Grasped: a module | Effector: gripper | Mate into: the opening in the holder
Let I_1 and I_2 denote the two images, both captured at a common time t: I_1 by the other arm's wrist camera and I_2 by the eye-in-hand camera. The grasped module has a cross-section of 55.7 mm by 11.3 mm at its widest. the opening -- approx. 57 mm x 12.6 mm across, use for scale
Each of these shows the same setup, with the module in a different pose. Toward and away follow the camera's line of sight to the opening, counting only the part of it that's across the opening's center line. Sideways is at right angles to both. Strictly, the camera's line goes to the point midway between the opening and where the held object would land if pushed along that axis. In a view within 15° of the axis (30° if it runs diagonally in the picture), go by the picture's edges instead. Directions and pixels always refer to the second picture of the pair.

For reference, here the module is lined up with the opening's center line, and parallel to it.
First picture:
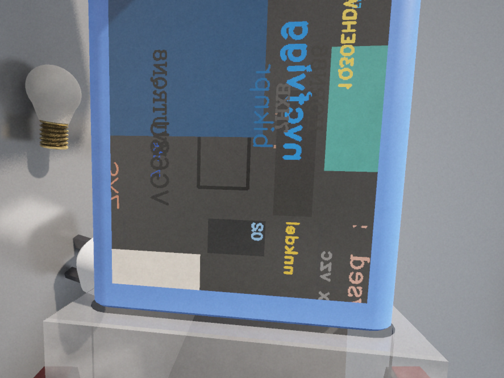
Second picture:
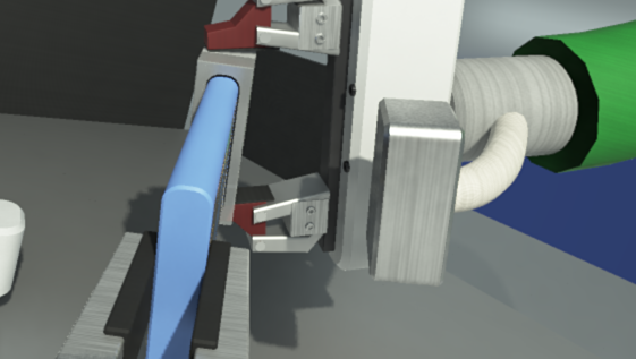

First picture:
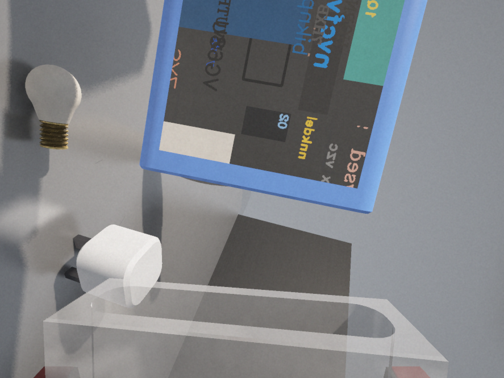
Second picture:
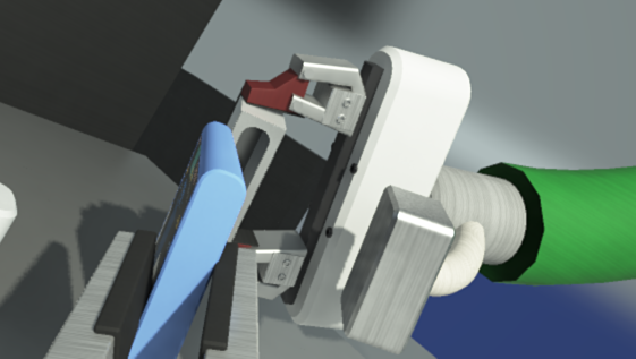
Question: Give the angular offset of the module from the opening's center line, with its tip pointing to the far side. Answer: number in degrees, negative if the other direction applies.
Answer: 9

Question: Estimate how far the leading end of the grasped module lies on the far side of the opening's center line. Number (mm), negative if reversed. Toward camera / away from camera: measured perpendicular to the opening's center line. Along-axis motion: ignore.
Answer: -6

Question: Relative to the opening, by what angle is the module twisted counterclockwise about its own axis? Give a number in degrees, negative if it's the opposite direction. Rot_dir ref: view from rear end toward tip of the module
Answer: 1

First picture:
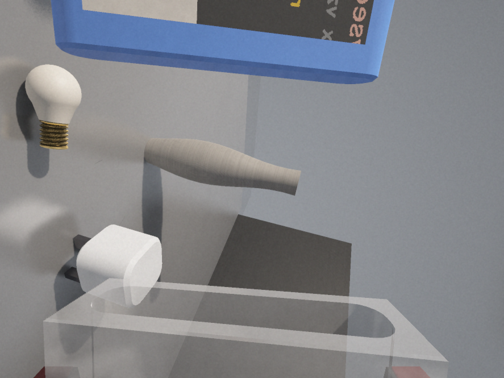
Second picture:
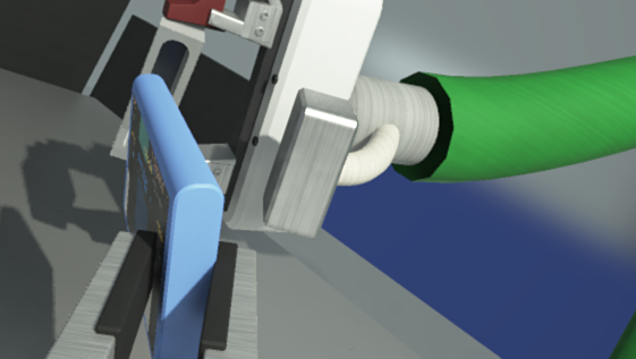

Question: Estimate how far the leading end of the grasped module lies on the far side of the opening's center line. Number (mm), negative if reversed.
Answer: 3

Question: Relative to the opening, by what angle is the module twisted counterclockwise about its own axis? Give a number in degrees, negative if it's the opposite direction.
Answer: 15

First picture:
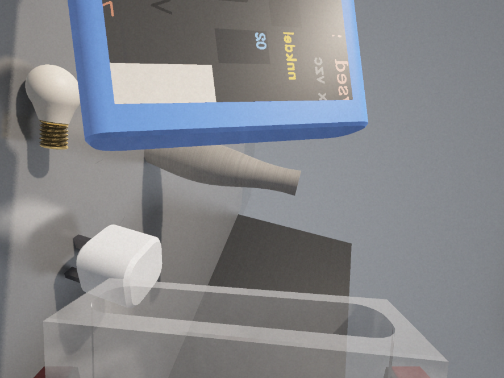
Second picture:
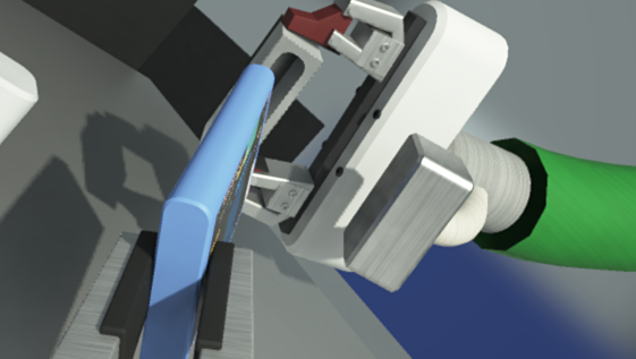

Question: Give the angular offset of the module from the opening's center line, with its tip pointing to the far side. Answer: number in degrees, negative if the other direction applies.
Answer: -6

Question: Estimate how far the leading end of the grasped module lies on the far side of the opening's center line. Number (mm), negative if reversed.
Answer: -2

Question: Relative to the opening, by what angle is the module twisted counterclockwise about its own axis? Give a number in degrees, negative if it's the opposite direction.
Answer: 23

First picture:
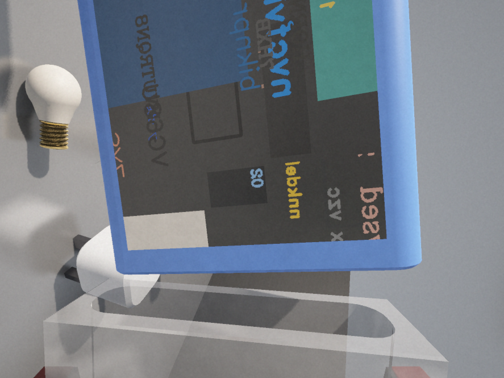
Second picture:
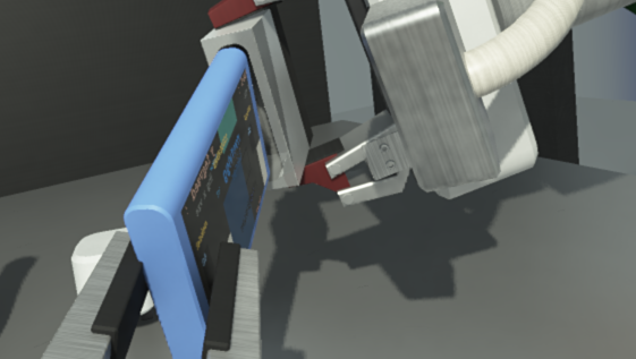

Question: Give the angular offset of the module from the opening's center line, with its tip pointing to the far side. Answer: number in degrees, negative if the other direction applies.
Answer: -6

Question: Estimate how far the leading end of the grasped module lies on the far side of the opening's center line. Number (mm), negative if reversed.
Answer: -2

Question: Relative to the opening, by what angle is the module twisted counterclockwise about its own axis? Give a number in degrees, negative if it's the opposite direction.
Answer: -8

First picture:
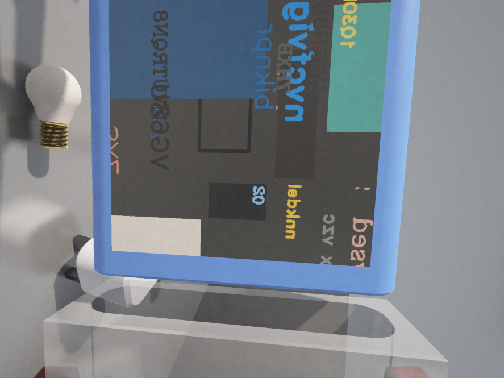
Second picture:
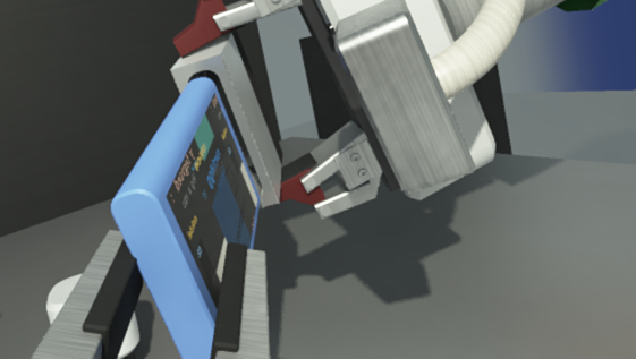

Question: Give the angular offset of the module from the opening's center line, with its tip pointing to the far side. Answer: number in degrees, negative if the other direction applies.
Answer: 0

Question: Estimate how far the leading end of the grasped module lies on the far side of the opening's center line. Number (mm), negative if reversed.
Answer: 0

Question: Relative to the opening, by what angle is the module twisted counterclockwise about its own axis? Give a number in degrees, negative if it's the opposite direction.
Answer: 0
